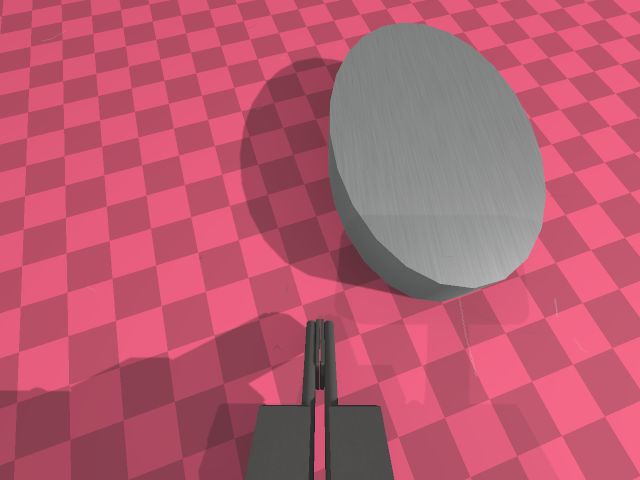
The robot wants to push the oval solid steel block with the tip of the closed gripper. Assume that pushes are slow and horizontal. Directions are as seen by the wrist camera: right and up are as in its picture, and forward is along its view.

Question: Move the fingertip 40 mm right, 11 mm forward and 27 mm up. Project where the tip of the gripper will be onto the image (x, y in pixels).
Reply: [414, 257]

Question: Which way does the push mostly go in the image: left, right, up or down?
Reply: right

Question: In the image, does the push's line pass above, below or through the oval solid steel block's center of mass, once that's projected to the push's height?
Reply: Below it

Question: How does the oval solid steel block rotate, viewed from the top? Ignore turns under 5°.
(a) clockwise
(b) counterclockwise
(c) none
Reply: b
